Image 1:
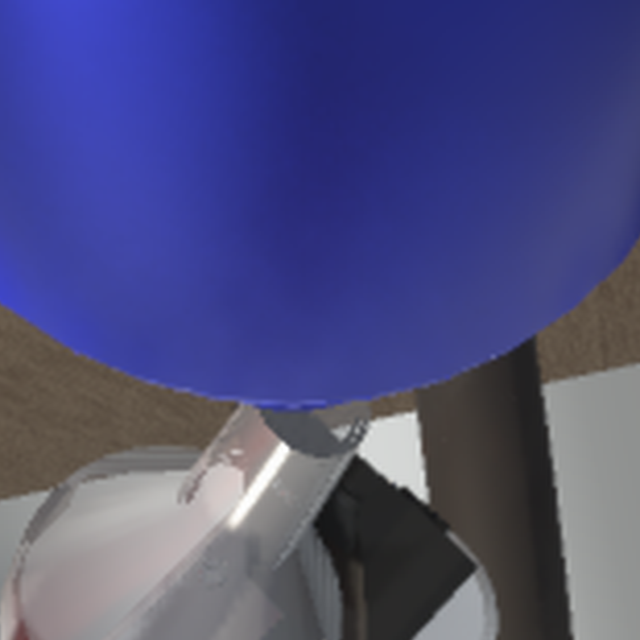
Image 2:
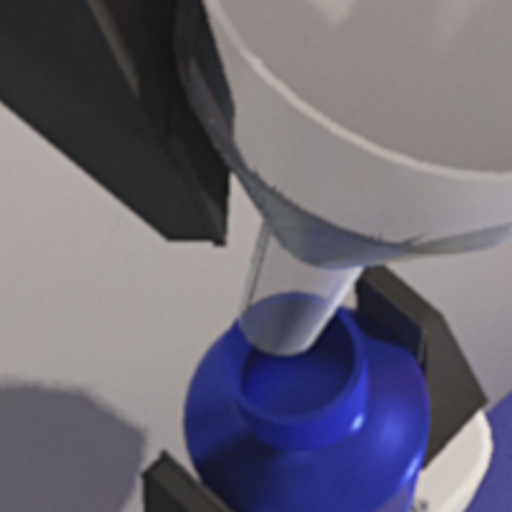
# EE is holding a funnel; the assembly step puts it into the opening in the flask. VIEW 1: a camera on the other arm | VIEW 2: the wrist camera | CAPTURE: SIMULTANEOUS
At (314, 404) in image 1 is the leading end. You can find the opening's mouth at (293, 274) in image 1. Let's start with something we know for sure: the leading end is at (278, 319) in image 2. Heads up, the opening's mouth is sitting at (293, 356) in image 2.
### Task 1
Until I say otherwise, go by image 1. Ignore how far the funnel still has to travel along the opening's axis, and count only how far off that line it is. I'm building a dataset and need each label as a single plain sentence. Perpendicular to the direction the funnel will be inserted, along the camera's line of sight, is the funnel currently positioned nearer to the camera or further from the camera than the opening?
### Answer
It is positioned nearer to the camera.
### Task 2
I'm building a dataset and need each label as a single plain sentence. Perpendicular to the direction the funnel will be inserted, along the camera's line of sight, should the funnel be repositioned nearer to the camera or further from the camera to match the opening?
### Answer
It should be repositioned further from the camera.
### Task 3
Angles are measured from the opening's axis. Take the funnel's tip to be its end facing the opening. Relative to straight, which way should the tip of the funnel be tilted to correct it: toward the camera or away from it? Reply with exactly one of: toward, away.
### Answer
toward
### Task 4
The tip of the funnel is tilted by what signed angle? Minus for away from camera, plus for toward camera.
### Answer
-8°
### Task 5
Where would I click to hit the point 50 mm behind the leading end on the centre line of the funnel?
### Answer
(173, 611)
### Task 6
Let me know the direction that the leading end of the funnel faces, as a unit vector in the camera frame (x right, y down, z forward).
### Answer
[0.38, -0.45, -0.81]
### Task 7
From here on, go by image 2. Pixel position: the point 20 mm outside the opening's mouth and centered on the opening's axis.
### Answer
(280, 305)
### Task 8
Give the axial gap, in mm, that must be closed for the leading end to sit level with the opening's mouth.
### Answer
21.4 mm
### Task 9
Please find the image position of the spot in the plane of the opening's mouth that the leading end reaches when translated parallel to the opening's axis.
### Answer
(292, 372)
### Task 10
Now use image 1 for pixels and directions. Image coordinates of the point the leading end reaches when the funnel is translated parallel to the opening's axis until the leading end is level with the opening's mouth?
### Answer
(318, 296)
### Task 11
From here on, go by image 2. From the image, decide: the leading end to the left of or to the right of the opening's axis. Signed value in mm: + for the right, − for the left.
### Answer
-0.7
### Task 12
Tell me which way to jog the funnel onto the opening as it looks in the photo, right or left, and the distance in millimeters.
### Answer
Right, 0.7 millimeters
